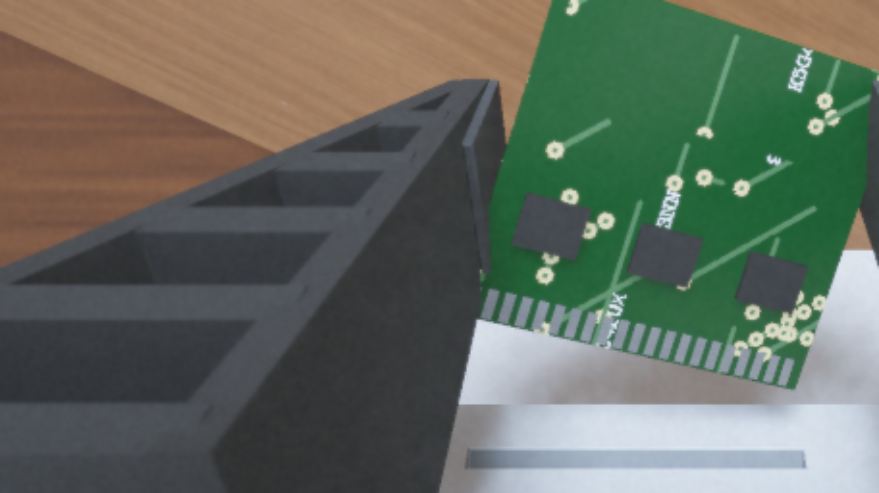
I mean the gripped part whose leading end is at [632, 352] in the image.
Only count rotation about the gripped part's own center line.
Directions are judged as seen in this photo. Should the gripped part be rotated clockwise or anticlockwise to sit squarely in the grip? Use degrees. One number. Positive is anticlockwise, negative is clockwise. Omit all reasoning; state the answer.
-12
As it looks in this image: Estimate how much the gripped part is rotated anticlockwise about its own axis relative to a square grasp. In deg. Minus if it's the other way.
12
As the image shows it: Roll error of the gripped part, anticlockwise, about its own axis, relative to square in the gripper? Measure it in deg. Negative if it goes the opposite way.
12
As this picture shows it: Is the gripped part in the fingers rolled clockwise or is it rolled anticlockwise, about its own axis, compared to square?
Anticlockwise
